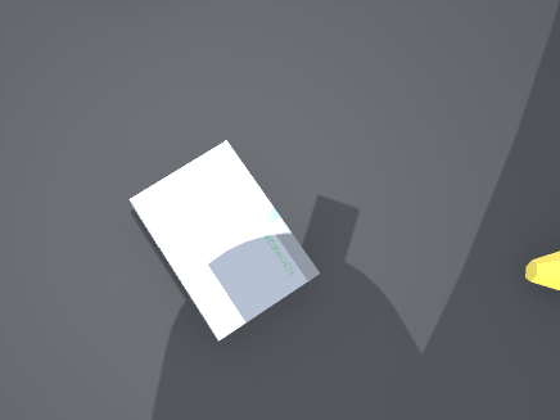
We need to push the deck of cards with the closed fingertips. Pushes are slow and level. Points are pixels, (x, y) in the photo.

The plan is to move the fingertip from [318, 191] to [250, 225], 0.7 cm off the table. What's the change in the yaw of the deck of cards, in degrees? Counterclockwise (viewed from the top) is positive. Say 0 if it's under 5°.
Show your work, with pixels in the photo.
In the photo, it goes mostly left.
The center of mass is at [222, 239].
The push's line passes through the center of mass.
Pushing left, through the center of mass, slides it with almost no turn.
Answer: 0
